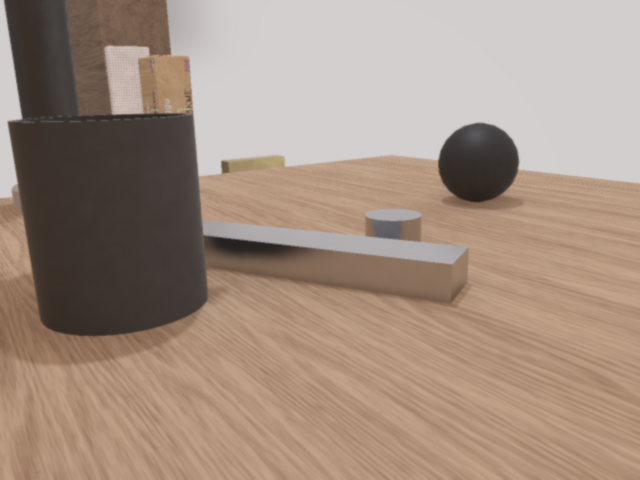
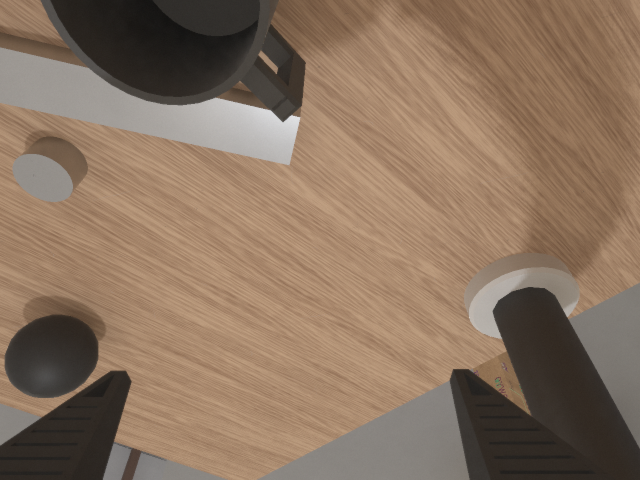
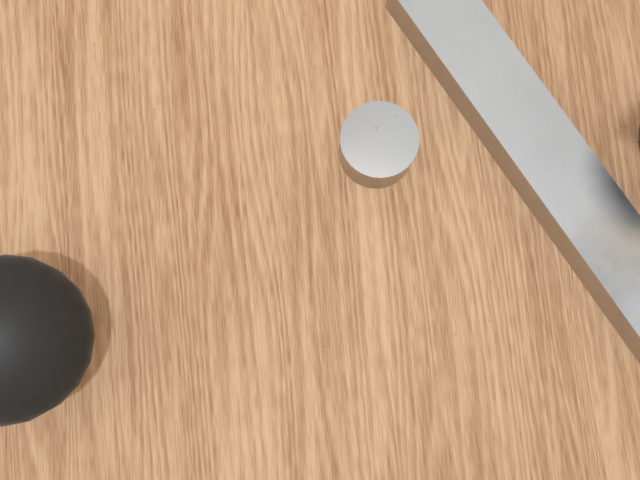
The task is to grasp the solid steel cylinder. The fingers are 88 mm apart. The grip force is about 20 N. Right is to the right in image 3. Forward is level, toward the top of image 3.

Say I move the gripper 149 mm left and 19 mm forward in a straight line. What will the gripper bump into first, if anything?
Nothing
